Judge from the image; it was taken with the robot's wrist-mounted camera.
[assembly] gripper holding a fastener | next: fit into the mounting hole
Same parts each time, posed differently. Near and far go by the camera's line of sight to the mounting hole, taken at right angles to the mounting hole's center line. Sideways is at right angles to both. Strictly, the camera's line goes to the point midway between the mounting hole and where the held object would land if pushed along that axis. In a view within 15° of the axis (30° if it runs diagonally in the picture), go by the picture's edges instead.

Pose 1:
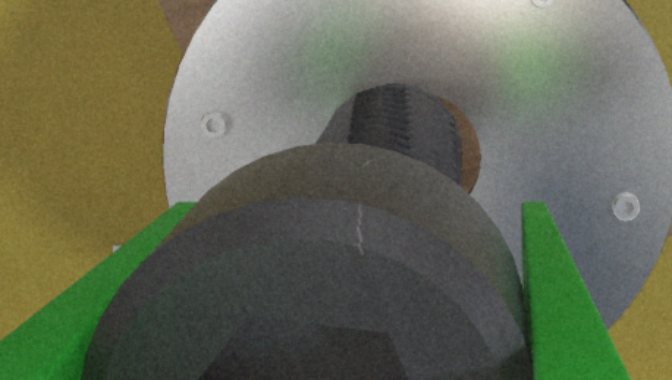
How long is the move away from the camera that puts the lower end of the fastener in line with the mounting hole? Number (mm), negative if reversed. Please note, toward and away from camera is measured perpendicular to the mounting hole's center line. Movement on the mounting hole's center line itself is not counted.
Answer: 2
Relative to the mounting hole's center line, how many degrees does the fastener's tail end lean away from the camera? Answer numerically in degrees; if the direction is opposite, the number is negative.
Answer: 0
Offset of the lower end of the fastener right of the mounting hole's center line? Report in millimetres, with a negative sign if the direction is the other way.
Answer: -3
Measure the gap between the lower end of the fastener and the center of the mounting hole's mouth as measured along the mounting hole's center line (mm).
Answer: 4

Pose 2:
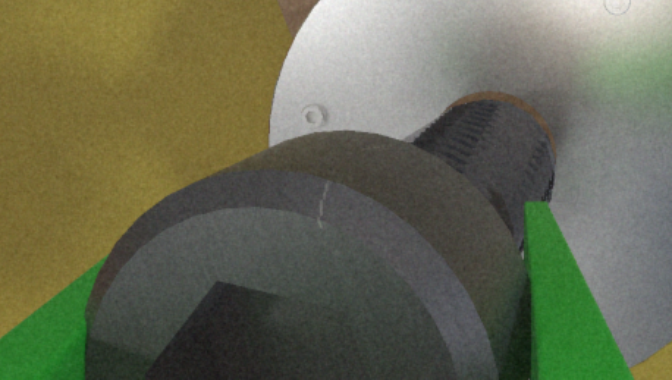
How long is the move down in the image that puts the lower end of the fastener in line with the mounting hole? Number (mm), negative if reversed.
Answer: 2
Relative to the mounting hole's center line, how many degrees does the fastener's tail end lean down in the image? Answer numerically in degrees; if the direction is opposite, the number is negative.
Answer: -2
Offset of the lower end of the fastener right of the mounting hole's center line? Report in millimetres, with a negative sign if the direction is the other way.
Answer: 2
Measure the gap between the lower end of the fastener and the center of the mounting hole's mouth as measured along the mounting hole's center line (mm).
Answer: 12

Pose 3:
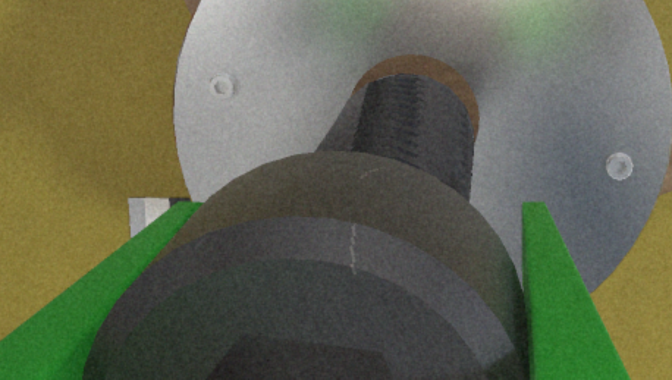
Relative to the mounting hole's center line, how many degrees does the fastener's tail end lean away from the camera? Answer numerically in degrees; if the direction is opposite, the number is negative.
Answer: 0
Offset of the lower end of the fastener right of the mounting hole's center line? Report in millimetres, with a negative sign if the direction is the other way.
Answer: 0
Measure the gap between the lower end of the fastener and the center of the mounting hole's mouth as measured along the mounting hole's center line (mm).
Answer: 10

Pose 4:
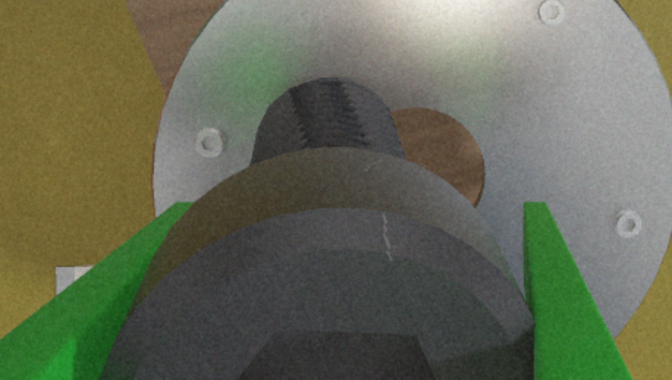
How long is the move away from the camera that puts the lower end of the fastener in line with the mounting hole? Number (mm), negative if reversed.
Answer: 4
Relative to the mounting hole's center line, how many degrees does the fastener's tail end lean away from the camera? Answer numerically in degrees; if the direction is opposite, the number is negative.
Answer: 2
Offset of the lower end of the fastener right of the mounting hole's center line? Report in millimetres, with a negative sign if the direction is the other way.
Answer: -13
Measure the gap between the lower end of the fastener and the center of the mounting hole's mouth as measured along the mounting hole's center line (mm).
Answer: 1

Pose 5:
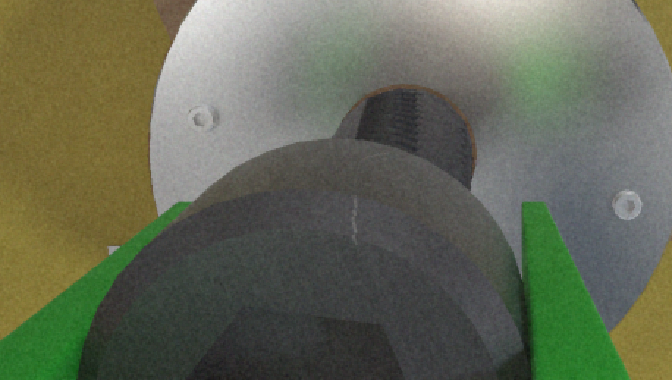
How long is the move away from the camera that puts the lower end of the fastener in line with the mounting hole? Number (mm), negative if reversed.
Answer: 0
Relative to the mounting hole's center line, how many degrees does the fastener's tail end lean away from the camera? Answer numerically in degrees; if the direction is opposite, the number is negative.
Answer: 0
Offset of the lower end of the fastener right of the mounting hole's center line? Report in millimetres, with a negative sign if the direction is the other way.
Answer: 0
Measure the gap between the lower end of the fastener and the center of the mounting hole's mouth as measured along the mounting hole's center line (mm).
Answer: 0

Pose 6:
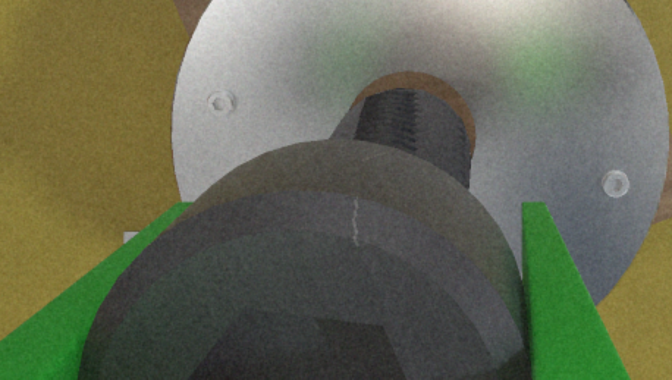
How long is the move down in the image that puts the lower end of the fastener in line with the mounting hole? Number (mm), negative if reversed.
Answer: 0
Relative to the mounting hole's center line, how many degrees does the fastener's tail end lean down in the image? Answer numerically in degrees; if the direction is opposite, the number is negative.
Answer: 0
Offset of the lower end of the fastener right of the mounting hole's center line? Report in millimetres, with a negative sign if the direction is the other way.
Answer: 0
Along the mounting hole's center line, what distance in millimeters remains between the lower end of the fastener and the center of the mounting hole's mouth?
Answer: Hard to tell when looking along the axis: roughly 3 to 18 mm. A look from the side would help.

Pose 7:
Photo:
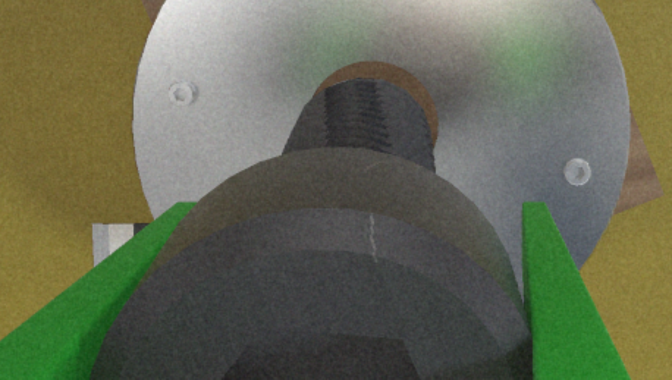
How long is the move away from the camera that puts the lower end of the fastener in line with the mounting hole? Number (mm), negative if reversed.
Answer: 0
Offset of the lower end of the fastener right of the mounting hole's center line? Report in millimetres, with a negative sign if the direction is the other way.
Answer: 0
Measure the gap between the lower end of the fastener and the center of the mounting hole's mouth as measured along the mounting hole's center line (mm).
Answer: 11

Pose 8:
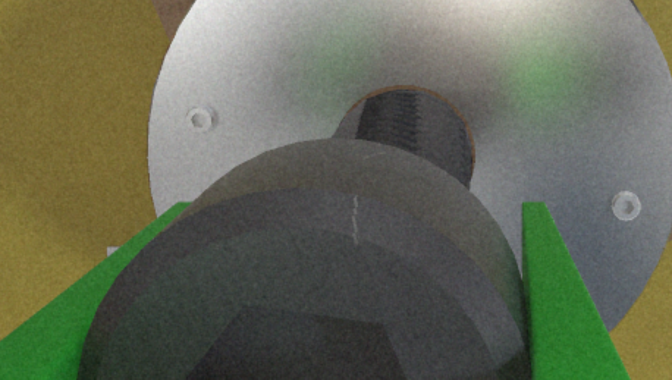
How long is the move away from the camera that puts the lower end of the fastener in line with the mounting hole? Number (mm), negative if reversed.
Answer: 0
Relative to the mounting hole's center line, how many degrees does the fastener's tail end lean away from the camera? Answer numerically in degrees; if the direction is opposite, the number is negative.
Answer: 0
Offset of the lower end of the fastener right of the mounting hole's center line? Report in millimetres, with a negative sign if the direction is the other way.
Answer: 0
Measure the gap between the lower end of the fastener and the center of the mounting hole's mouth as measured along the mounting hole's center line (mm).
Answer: 0
